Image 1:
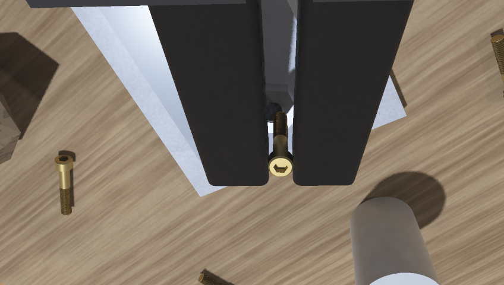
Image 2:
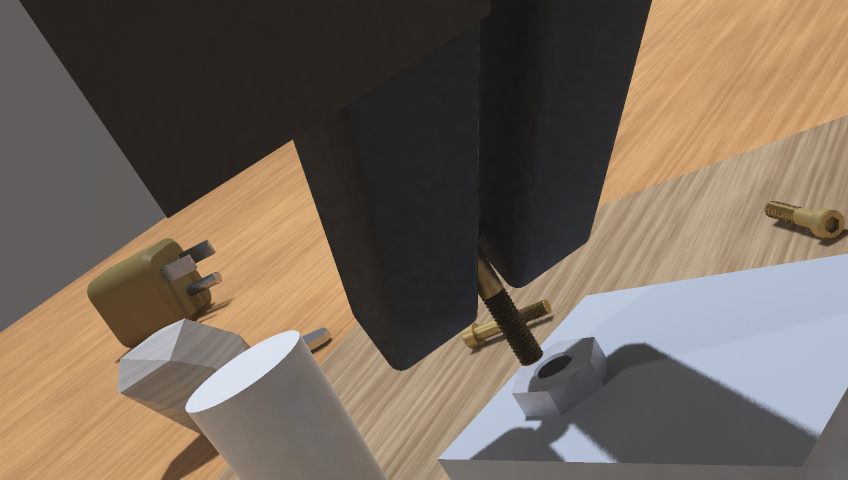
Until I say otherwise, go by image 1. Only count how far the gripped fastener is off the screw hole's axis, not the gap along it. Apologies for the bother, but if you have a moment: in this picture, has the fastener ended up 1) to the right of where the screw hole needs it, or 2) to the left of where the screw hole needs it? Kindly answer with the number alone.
1
